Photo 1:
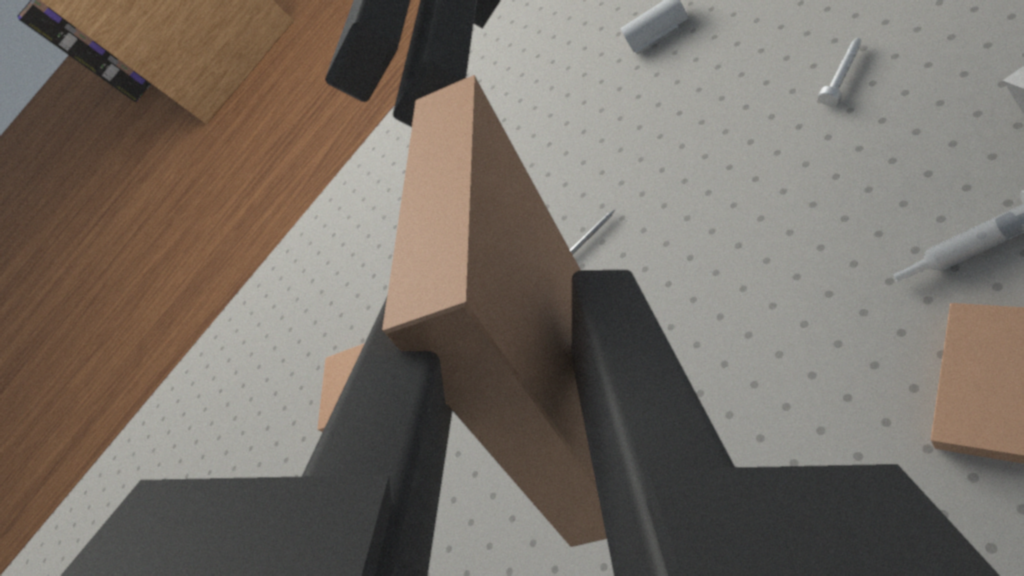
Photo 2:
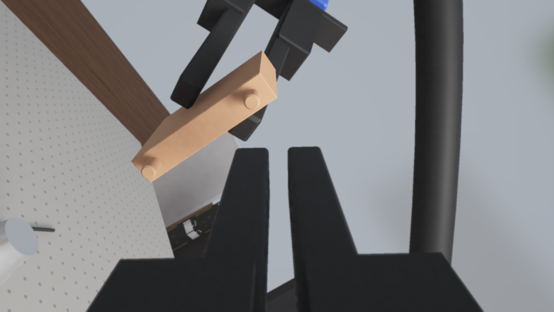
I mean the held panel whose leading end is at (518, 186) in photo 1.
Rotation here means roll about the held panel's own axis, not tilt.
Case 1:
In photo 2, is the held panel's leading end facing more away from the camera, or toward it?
toward
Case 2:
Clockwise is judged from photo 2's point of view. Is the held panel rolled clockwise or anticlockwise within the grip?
clockwise
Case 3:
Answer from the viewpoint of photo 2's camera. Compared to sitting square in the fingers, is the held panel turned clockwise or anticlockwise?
clockwise
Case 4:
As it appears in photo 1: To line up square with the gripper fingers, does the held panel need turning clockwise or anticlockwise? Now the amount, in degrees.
clockwise, 24°
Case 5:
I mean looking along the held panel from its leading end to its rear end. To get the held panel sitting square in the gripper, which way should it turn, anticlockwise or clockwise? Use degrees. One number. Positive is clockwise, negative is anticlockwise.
-24
